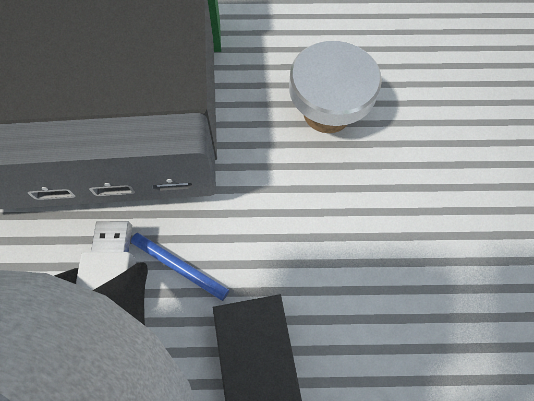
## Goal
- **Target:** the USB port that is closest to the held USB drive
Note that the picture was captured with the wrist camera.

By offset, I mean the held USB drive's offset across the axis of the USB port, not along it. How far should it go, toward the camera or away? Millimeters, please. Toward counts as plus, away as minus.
+6.4 mm
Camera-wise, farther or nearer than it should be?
Farther
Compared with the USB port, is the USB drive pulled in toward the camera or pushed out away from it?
Pushed out
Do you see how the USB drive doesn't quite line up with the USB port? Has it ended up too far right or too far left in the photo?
It's ended up too far right.
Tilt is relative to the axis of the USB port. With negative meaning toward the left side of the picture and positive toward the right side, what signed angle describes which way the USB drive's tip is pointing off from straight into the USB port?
+5°
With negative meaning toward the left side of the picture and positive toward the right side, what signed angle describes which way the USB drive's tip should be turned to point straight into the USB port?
-5°
